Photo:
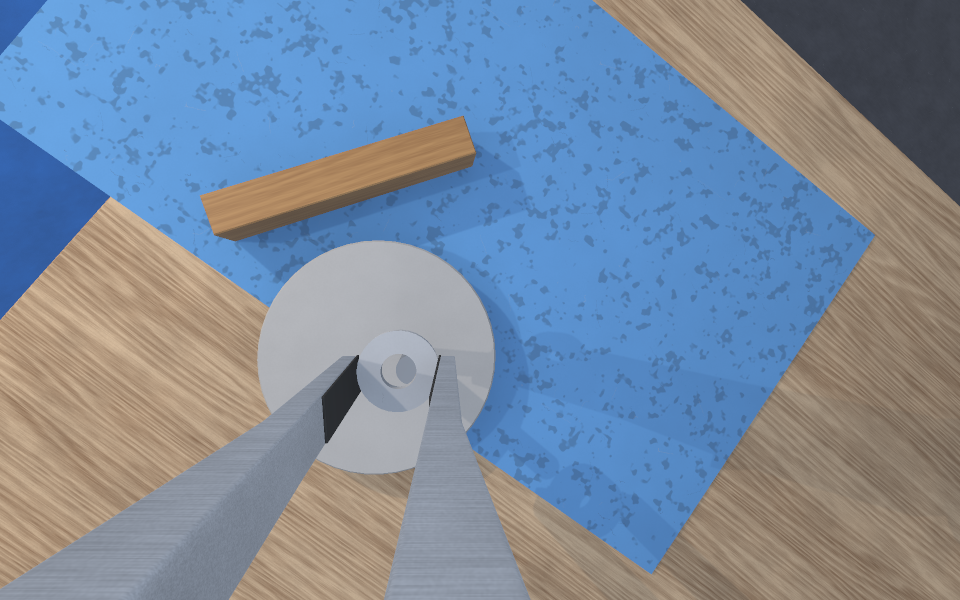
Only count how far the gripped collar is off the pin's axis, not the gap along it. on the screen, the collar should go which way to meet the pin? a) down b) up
a

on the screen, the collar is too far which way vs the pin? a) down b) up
b

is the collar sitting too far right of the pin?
no

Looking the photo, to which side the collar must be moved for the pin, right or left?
Right

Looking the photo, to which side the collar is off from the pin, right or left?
Left
